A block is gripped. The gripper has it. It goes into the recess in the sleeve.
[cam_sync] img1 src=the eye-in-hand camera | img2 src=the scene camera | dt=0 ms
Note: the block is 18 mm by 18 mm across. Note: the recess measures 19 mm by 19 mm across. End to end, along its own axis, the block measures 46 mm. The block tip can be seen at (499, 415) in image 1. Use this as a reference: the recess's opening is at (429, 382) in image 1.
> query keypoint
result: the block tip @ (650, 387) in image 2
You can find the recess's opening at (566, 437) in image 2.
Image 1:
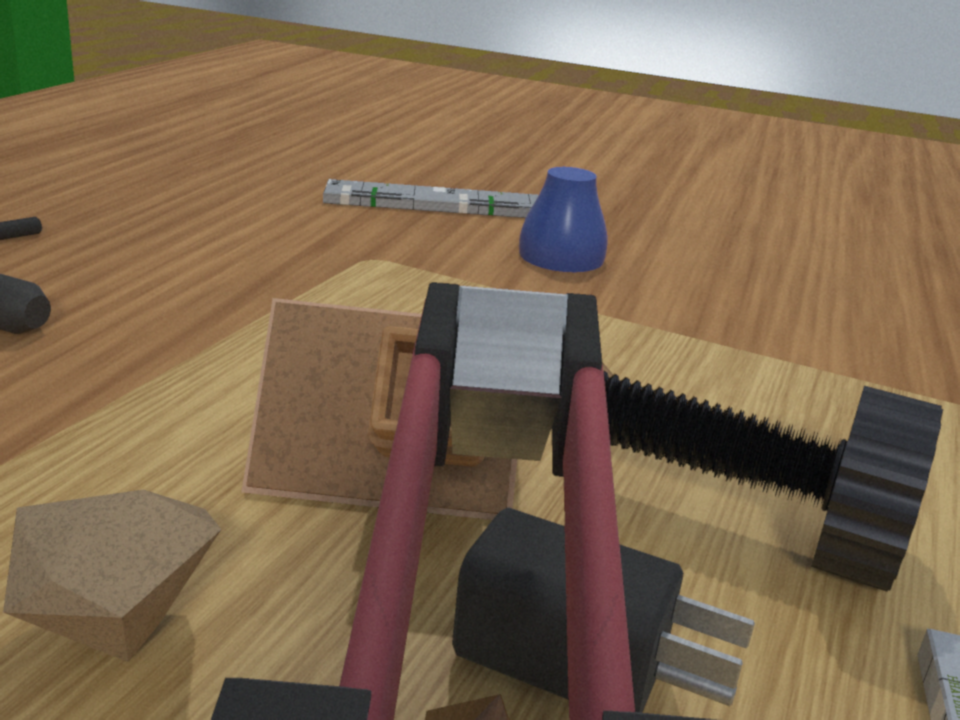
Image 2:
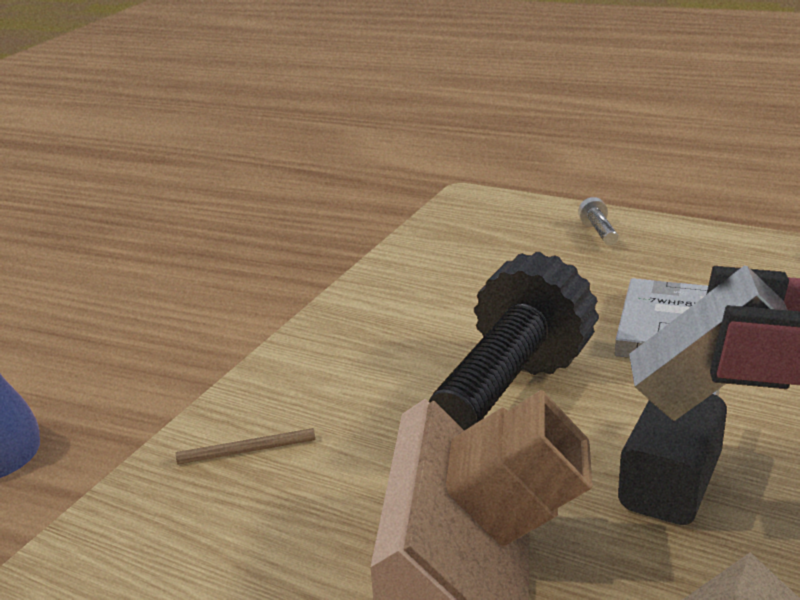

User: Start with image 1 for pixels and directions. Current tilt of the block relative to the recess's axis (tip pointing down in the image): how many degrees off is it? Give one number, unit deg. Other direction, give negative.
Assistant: 6

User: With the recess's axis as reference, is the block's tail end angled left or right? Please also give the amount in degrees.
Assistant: Right, 1°

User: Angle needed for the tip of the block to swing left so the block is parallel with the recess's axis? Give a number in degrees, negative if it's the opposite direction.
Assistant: -1

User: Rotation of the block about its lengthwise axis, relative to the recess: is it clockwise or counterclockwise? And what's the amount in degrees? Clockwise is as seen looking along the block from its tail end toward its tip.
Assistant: Counterclockwise, 1°

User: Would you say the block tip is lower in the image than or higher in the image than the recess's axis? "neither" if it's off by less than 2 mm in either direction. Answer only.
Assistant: Lower

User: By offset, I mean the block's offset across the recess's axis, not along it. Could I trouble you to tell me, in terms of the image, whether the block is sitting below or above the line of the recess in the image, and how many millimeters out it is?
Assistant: Below, 12.2 mm

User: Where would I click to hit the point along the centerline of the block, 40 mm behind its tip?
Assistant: (508, 352)

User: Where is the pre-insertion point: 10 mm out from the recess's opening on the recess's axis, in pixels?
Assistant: (427, 373)

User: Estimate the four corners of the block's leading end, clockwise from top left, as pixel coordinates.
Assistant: (462, 373), (543, 380), (537, 459), (455, 452)

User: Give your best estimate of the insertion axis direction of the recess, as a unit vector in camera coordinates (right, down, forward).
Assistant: [0.00, 0.22, 0.97]

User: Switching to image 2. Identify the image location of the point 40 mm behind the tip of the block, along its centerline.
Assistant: (754, 310)

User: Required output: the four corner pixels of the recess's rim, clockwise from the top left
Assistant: (547, 399), (584, 439), (586, 477), (547, 436)

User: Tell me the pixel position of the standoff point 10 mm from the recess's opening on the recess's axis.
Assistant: (593, 421)

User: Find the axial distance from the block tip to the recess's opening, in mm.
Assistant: 25.1 mm

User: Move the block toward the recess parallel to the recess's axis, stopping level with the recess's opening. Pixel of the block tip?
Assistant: (585, 426)

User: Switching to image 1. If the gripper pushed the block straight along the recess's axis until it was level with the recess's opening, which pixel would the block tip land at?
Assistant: (497, 433)

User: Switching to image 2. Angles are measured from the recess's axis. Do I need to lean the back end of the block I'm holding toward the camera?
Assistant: No.
